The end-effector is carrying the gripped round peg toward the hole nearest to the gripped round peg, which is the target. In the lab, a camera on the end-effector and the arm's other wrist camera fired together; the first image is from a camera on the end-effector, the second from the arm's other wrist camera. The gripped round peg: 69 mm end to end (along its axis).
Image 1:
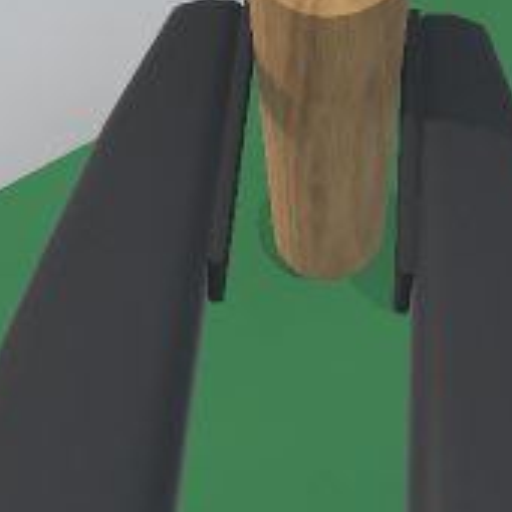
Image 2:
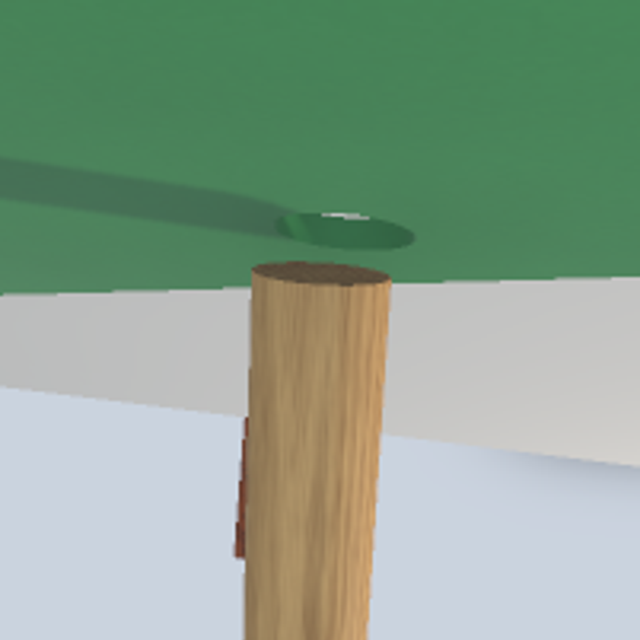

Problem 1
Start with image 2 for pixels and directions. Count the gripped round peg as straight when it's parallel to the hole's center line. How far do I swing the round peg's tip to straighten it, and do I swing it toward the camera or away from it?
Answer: 21°, away from the camera

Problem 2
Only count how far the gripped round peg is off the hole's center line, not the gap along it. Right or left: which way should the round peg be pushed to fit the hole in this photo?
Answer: It should be pushed to the right.

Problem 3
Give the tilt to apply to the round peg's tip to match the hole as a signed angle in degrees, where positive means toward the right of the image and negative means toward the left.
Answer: +2°

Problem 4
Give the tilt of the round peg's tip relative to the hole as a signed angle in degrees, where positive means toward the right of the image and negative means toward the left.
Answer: -2°

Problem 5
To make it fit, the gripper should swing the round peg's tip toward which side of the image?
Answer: Right
